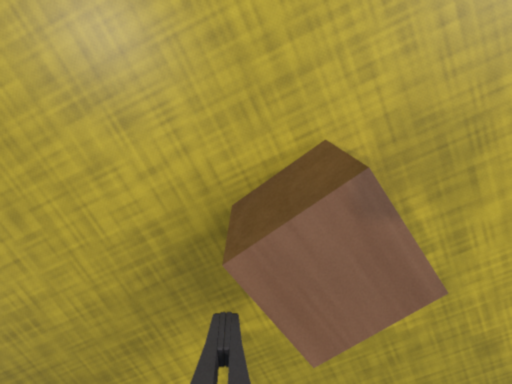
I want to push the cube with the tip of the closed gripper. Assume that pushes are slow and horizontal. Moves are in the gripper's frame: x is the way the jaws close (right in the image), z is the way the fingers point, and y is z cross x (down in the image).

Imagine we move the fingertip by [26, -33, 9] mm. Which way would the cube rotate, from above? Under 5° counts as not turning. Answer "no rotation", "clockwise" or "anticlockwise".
clockwise

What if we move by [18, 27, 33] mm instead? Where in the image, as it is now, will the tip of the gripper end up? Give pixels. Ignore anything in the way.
[264, 296]

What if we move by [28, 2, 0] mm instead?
[293, 323]
